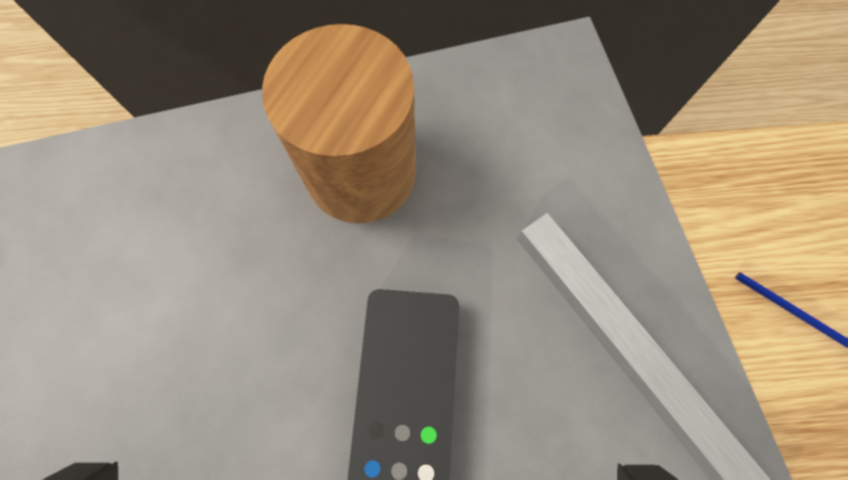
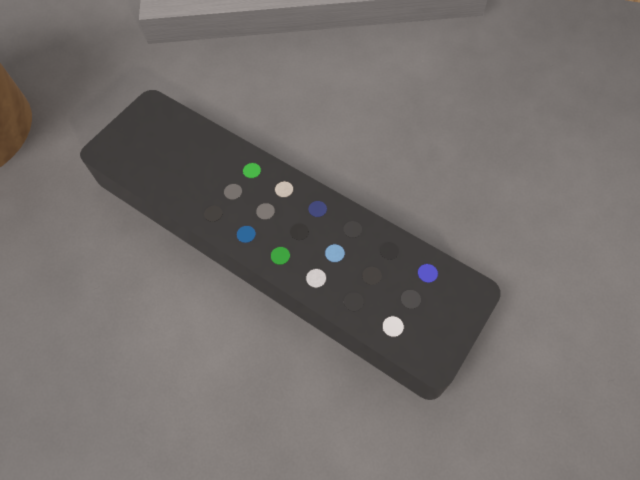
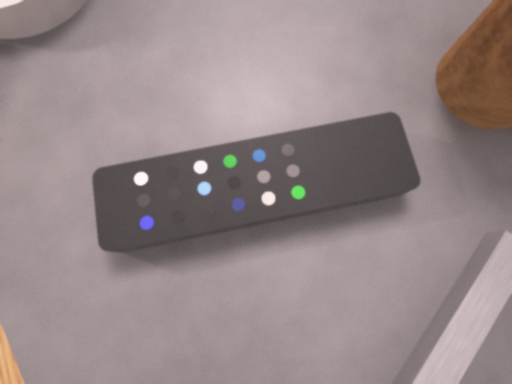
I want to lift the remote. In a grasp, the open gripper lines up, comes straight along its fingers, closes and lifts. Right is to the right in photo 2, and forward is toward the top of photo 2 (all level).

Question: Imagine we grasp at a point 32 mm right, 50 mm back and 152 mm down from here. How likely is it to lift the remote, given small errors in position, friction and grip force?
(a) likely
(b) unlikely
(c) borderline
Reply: c
